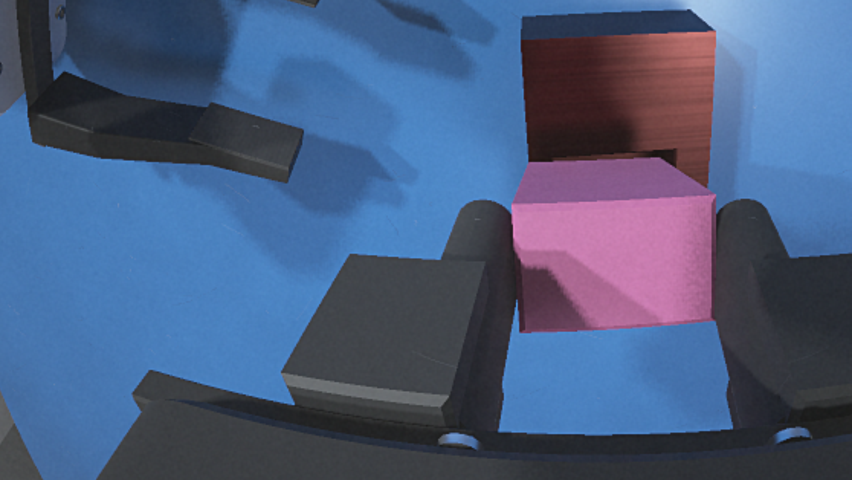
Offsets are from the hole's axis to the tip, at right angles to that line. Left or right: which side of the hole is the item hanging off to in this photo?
left

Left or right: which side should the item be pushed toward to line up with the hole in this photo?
right

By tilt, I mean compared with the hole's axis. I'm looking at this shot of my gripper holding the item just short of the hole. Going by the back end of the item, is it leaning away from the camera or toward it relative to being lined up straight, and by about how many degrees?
Toward the camera, 20.1°

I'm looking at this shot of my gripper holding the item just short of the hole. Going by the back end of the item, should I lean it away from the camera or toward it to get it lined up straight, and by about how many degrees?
Away from the camera, 20.1°

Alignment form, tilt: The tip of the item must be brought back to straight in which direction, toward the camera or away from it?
The tip must be brought back 20.1° toward the camera.

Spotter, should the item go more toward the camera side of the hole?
No
